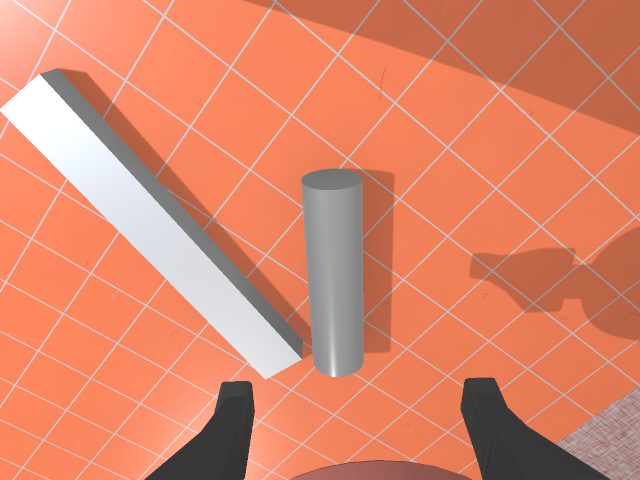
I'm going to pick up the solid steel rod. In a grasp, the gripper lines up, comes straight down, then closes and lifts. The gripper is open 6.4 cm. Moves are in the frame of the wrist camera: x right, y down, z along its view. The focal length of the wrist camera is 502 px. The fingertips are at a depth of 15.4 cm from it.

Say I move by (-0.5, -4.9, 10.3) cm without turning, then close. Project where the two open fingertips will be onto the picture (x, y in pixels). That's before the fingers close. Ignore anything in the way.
(271, 237) and (395, 235)

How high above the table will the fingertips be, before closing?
0.8 cm

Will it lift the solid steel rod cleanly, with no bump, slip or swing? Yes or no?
Yes

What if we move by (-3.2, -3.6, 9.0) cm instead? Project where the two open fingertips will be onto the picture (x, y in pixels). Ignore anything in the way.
(212, 265) and (343, 263)

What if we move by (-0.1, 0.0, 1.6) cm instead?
(255, 381) and (444, 379)

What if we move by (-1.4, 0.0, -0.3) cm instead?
(204, 400) and (416, 397)

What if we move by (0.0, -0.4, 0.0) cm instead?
(253, 383) and (461, 380)

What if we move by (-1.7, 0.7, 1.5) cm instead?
(210, 404) and (399, 401)

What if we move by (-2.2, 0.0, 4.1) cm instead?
(212, 363) and (376, 361)

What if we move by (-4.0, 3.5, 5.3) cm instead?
(173, 441) and (328, 439)
